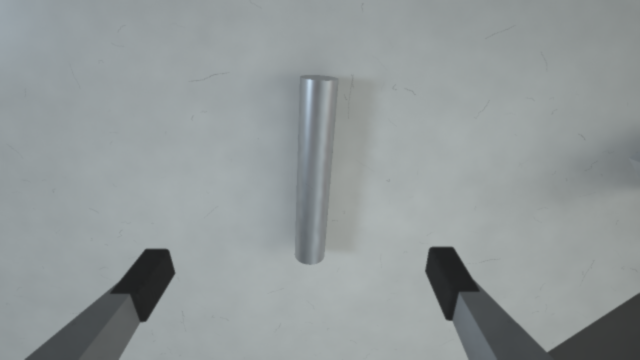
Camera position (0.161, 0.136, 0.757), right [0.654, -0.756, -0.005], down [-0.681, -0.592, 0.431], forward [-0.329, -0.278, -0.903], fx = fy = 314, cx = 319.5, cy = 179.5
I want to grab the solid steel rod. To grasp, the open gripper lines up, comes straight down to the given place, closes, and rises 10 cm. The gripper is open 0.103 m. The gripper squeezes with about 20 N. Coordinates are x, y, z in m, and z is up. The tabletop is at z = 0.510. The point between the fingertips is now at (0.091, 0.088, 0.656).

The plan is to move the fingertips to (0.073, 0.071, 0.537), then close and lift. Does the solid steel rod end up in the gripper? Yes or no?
No

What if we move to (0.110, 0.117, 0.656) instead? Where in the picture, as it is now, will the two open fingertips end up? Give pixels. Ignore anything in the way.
(126, 188) and (412, 185)

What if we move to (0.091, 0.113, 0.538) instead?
(211, 135) and (354, 133)

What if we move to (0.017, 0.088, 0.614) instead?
(141, 287) and (311, 286)

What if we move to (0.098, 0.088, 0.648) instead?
(189, 239) and (433, 237)

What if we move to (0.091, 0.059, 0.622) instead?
(248, 247) and (443, 246)

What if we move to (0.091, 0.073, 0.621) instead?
(225, 231) and (424, 229)

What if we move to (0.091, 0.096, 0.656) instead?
(154, 250) and (412, 248)
